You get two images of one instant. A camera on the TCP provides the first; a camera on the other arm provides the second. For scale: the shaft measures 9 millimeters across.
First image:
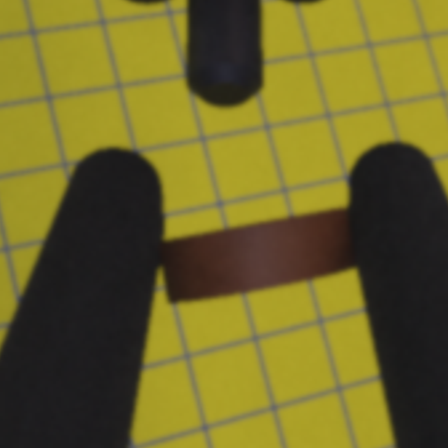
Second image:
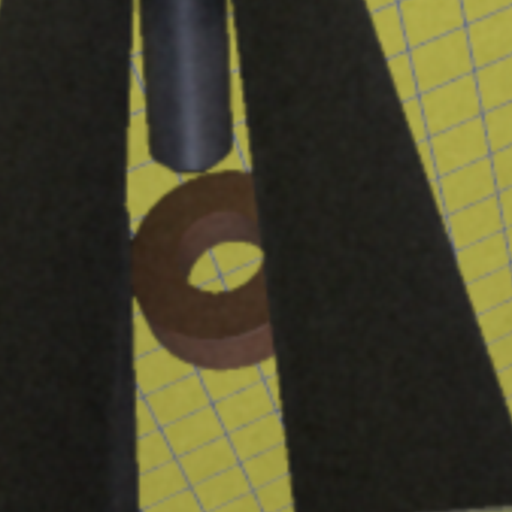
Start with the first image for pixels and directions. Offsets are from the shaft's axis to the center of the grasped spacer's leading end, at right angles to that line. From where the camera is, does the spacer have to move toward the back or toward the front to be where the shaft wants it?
front
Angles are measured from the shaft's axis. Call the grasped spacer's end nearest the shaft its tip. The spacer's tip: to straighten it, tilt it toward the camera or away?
Away, by 23°.
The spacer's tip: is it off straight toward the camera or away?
Toward, by 23°.
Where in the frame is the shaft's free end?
[225, 95]
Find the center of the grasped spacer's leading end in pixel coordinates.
[252, 223]
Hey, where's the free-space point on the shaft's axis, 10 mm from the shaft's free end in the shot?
[226, 174]
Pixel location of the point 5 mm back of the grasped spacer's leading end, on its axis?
[260, 267]
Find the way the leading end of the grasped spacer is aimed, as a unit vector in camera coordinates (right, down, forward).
[-0.18, -0.98, 0.01]
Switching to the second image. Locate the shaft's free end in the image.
[191, 159]
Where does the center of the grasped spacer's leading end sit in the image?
[220, 250]
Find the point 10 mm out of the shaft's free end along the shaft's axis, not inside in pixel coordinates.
[196, 238]
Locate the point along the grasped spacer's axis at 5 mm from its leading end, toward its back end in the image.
[228, 272]
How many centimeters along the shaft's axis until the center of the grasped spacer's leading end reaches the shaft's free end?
1.4 cm
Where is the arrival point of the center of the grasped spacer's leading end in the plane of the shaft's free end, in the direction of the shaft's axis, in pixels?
[215, 139]
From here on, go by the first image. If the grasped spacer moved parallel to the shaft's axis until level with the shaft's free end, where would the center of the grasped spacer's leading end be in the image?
[249, 110]
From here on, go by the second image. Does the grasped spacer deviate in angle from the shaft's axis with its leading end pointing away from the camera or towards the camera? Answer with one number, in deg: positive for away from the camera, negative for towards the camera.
-23
